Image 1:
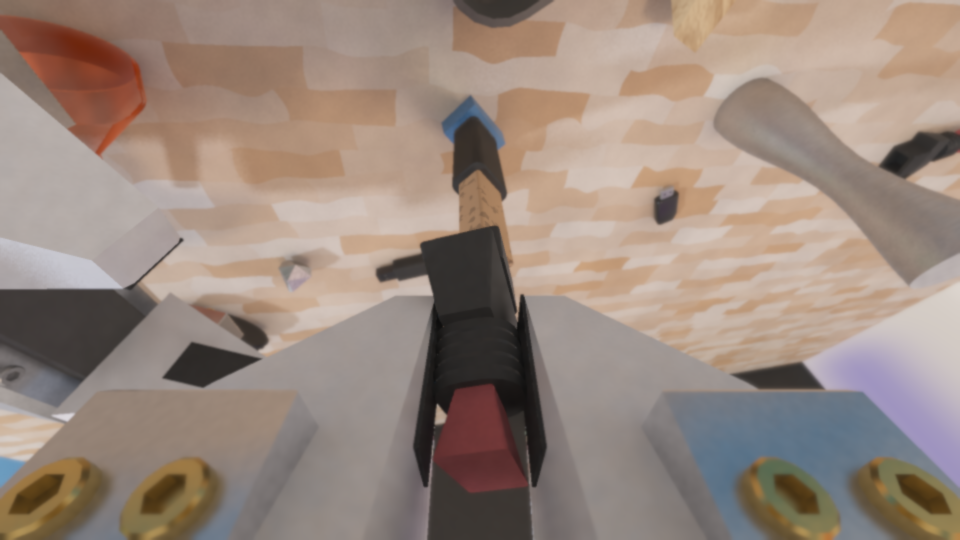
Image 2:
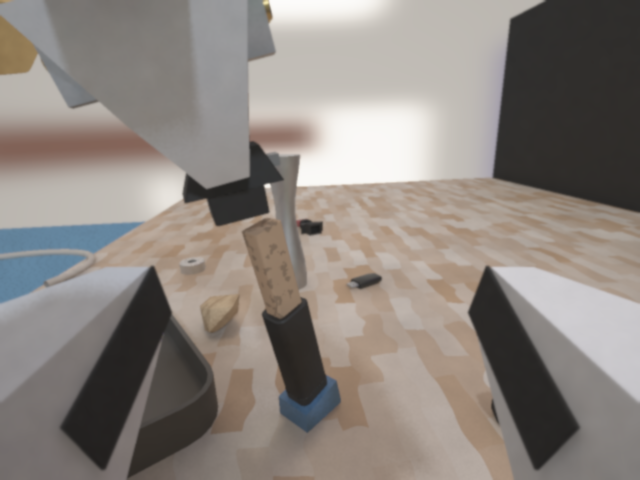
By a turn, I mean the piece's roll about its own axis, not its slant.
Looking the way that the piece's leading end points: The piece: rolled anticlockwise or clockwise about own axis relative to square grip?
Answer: anticlockwise

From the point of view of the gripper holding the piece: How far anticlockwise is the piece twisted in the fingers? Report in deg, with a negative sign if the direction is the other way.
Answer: 14

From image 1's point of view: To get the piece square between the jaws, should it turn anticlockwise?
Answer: no
